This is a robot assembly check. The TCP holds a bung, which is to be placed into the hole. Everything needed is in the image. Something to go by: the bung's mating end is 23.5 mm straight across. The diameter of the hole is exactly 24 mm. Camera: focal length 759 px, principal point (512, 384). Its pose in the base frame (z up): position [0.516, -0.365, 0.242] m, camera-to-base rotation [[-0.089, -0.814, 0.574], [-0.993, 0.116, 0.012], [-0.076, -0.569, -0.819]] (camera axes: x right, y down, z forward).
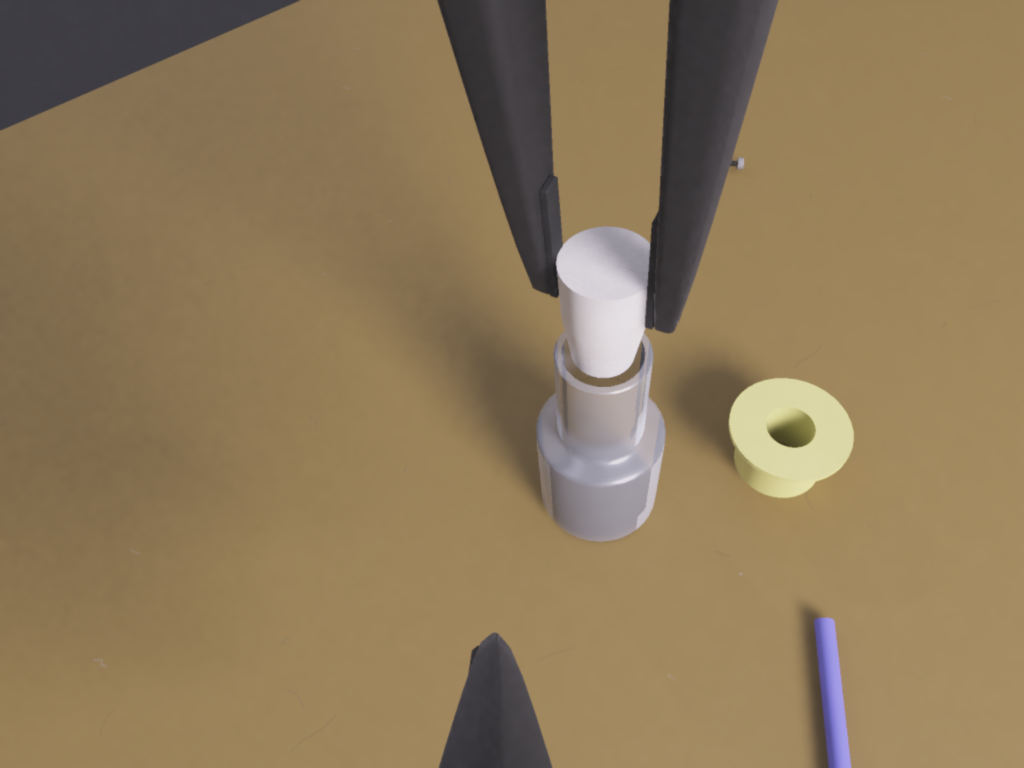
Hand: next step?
It's lined up and straight, so slide it straight in.
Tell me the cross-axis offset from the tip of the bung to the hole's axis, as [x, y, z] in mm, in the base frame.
[-0.2, -0.1, 0.0]
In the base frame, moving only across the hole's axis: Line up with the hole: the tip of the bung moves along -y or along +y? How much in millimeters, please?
-y, 0.1 mm
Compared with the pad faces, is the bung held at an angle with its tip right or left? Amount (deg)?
0°
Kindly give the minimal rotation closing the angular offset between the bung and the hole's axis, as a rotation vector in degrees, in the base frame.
[0, 0, 0]
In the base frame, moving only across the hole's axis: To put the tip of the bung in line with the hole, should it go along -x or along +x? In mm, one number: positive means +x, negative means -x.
-0.2
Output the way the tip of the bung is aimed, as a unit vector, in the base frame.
[0.00, 0.01, -1.00]
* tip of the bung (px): (602, 351)
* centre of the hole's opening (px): (603, 352)
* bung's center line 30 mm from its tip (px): (606, 280)
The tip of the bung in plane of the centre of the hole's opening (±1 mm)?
yes
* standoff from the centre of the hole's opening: 0.2 mm
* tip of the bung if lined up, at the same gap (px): (603, 352)
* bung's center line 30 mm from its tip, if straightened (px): (605, 280)
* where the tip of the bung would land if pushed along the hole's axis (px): (602, 352)
